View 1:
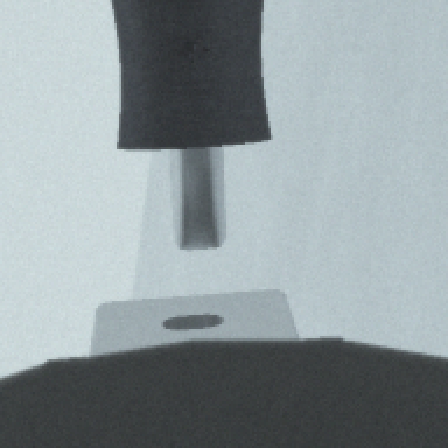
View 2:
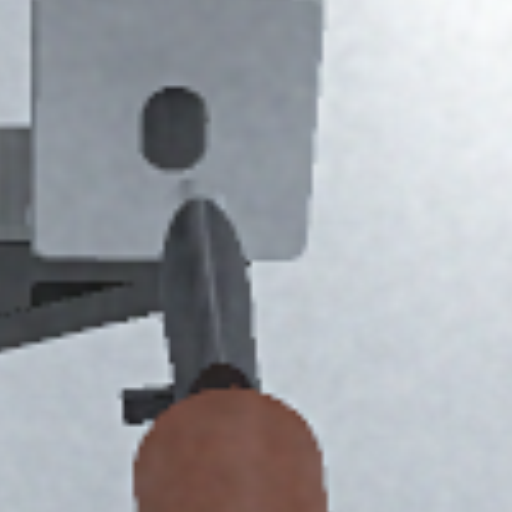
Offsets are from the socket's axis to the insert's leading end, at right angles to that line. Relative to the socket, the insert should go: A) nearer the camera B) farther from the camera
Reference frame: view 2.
A
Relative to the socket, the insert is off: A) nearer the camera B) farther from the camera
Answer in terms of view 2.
B
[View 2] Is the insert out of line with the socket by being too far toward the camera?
No
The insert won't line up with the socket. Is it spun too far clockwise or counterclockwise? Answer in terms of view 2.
It's spun 6.7° too far counterclockwise.
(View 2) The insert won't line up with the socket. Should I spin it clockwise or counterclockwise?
Spin it 6.7° clockwise.
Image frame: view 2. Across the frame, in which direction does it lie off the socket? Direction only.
right
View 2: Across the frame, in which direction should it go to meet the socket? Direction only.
left
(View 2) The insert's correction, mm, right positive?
-0.8 mm
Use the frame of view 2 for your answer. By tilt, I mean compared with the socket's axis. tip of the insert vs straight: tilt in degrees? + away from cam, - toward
-1.6°
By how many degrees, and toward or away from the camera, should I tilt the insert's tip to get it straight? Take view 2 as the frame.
1.6 degrees, away from the camera.
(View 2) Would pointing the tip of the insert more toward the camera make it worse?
Yes
